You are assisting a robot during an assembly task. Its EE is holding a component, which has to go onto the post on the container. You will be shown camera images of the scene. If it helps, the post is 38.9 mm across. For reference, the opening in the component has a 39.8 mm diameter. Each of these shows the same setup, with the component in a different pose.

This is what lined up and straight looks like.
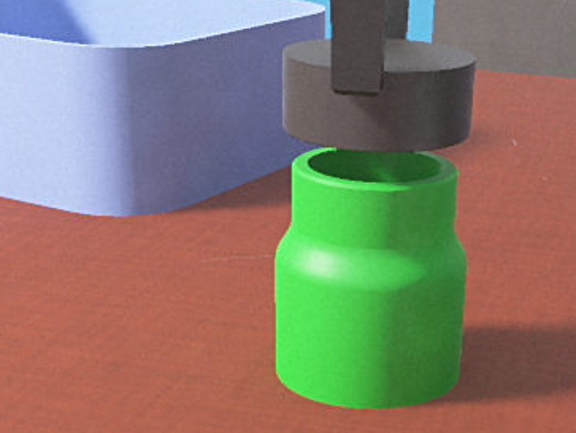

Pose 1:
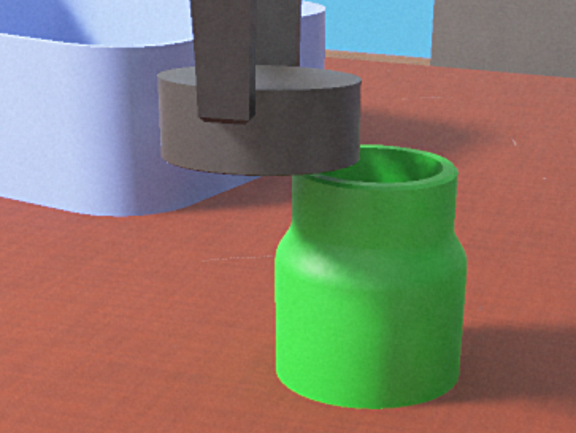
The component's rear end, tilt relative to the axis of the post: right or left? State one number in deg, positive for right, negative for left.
0
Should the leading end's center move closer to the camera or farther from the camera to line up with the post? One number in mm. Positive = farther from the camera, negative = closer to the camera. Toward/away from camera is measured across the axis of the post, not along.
16.0
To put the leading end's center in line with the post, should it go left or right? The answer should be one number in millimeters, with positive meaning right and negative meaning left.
25.7

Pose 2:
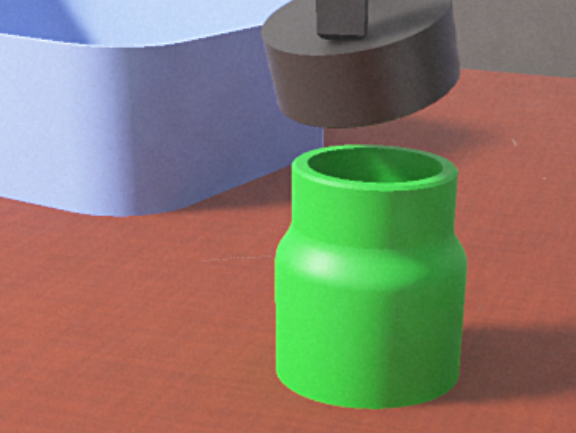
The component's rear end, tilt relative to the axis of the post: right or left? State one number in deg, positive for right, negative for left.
-12
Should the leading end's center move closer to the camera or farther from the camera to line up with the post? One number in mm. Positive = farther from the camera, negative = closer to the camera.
-6.9
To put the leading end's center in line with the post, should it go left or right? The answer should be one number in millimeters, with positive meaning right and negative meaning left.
2.2

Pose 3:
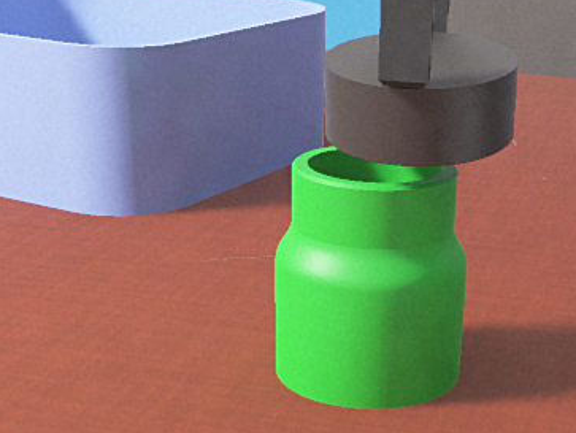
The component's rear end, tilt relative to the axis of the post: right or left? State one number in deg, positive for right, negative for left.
-2
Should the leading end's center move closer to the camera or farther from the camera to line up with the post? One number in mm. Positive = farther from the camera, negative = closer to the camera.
0.9
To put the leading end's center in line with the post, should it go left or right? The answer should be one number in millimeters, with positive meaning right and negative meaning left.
-9.9

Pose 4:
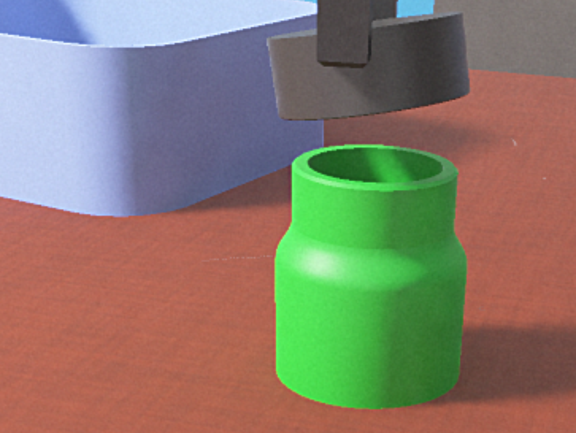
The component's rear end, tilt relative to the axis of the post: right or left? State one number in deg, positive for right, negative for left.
-9
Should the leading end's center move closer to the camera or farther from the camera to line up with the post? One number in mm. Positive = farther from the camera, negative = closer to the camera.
5.1
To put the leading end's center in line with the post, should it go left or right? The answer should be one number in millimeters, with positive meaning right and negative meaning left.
0.7

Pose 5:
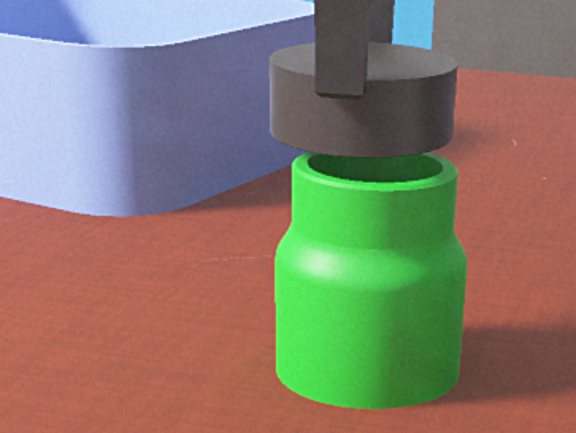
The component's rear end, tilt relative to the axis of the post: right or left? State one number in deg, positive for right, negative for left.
0
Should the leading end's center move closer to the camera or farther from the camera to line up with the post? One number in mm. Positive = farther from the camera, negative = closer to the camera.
-6.6
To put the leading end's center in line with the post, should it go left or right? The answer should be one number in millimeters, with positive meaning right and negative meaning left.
3.4

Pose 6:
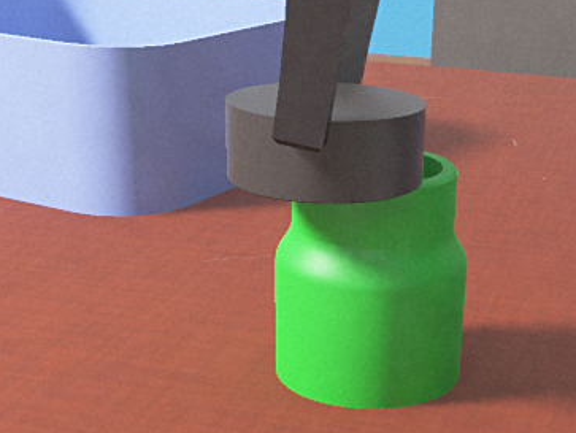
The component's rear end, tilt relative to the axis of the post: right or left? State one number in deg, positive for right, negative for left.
0
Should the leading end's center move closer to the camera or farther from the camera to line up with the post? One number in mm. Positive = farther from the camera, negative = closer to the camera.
15.1
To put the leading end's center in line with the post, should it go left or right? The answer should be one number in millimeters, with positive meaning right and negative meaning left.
11.3

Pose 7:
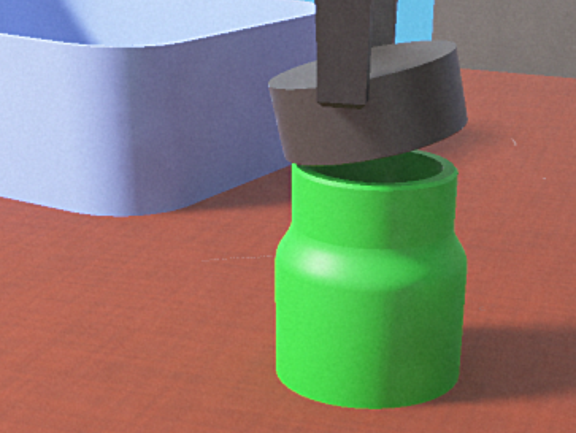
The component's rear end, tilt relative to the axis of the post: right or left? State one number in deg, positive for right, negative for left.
-13
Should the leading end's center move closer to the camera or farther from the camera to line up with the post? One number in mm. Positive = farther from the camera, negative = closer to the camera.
0.1
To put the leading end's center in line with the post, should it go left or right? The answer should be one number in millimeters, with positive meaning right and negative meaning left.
0.1
